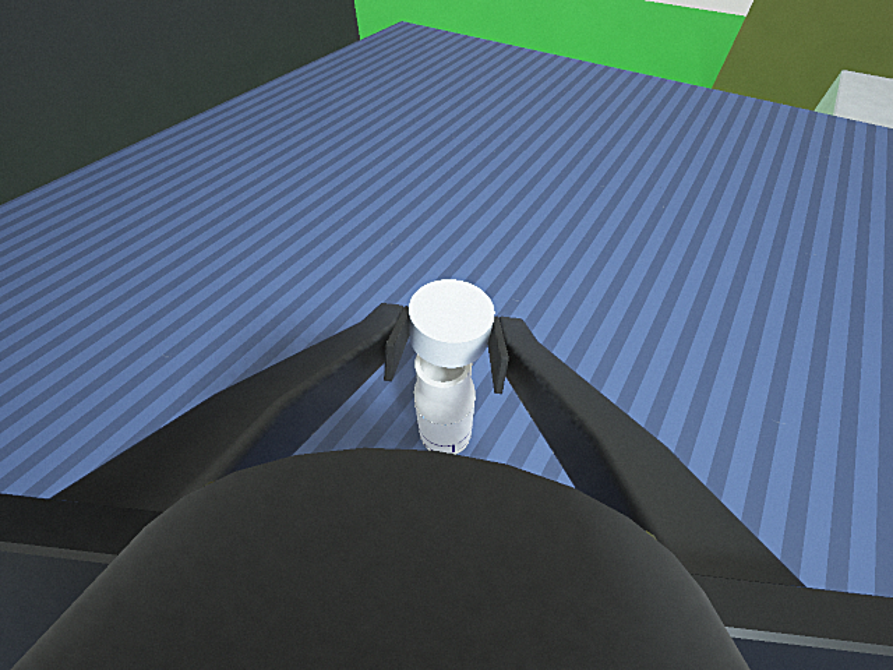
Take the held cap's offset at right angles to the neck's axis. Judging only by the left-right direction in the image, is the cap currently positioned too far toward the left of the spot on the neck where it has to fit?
No
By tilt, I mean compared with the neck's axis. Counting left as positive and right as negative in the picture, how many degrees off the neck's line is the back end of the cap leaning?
-4°
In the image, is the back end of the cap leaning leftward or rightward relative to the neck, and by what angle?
Rightward, 4°
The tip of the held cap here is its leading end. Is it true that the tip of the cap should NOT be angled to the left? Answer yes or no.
yes
